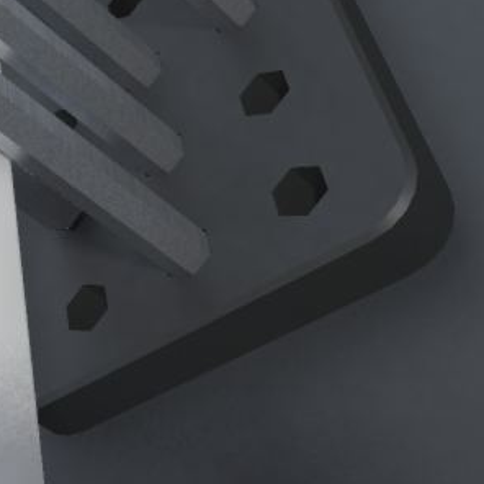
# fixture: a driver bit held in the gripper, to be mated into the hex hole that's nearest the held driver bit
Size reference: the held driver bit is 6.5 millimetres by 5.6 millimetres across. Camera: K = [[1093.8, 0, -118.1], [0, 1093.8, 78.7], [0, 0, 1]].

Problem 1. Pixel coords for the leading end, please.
(66, 212)
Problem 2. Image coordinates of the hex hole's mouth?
(72, 210)
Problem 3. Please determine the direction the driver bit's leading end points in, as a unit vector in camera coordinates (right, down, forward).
[0.72, 0.51, 0.46]
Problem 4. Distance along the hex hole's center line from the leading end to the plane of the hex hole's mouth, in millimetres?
1 mm
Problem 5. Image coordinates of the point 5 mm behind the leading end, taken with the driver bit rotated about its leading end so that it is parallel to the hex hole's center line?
(42, 195)
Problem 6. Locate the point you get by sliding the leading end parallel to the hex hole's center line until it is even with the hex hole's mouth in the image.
(71, 216)
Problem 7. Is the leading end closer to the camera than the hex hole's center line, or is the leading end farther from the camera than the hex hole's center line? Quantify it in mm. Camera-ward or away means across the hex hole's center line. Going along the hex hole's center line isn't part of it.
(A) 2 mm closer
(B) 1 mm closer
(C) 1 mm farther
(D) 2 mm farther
B
